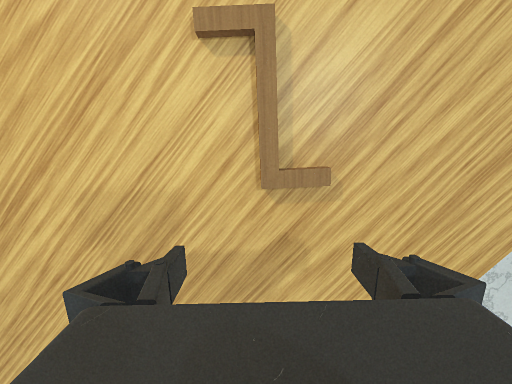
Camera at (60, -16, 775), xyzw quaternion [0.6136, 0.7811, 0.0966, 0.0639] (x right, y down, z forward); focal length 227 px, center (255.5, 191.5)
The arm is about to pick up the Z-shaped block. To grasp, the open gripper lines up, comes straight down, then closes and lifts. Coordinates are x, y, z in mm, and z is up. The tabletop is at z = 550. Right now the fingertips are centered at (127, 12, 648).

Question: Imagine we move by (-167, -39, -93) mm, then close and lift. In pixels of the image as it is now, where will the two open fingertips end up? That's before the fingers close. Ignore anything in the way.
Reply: (205, 17) and (327, 16)

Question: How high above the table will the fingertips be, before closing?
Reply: 6 mm

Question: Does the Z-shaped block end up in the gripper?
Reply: No
